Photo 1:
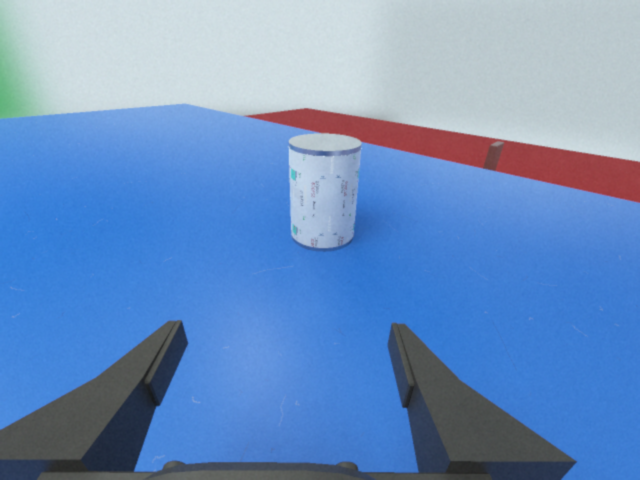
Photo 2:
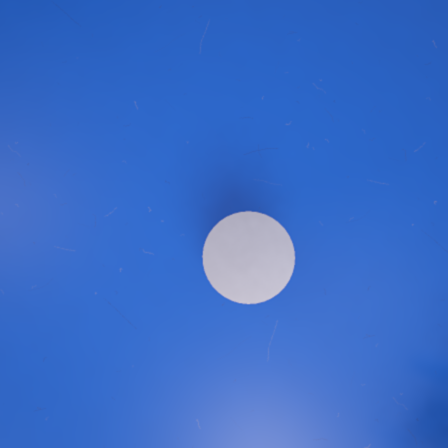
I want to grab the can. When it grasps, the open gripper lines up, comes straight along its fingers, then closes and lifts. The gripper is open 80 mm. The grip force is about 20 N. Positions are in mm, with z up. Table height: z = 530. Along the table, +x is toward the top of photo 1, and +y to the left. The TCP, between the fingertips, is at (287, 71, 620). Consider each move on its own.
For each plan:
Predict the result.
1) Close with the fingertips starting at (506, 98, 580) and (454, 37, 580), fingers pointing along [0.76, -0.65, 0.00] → The fingers miss it, and close on air.
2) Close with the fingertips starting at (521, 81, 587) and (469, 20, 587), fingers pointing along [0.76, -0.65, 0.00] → A finger hits the can on the way in.
